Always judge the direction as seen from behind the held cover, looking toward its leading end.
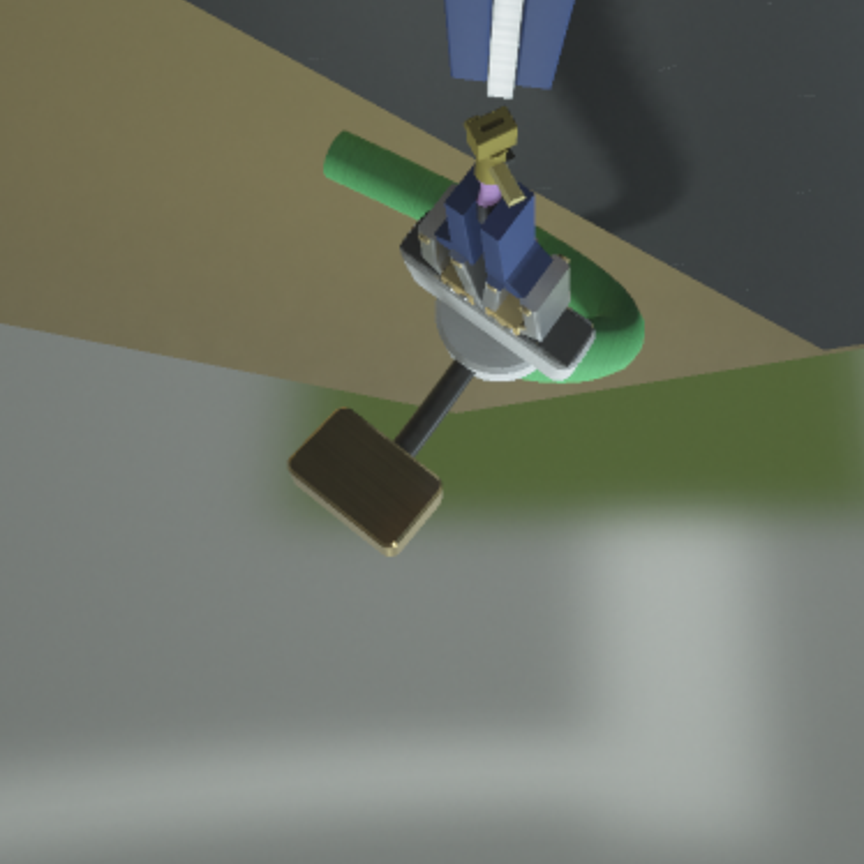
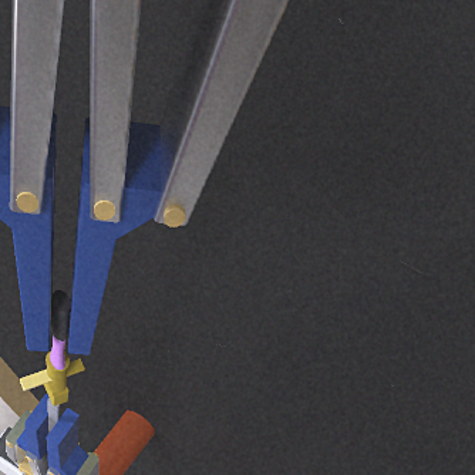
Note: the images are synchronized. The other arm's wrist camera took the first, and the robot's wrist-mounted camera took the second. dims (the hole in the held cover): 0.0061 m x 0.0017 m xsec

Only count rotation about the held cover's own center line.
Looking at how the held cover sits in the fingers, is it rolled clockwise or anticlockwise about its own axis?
anticlockwise
